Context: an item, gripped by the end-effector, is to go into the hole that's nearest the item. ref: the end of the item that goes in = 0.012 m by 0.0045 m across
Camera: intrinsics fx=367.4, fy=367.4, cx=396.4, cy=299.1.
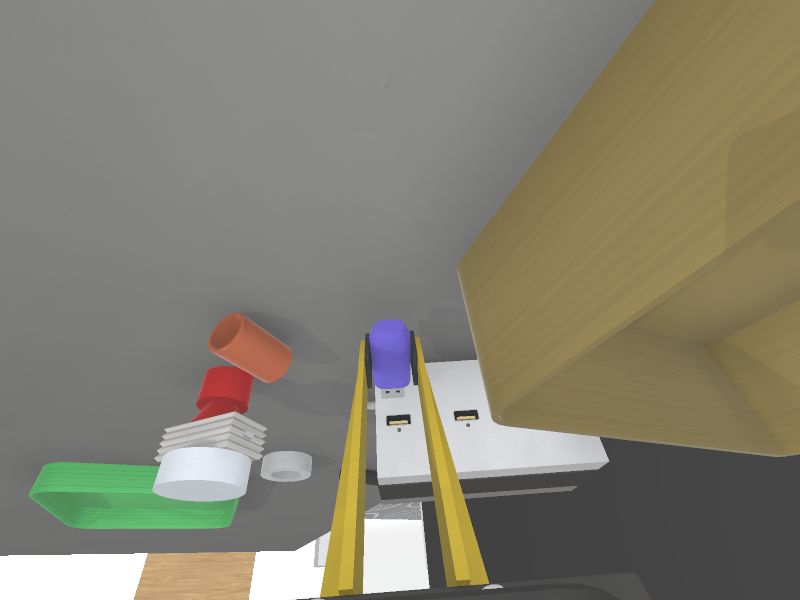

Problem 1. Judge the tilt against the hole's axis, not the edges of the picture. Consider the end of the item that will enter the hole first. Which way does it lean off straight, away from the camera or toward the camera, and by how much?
Toward the camera, 8°

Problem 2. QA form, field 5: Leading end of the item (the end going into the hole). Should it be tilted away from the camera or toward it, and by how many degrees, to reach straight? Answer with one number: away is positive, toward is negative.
8°

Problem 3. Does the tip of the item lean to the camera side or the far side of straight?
It leans to the camera side, by 8°.

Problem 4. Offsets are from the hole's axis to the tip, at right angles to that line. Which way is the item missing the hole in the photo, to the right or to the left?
It's missing it to the left.

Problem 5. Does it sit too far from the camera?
Yes.

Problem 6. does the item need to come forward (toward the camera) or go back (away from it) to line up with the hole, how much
forward, 9.2 mm
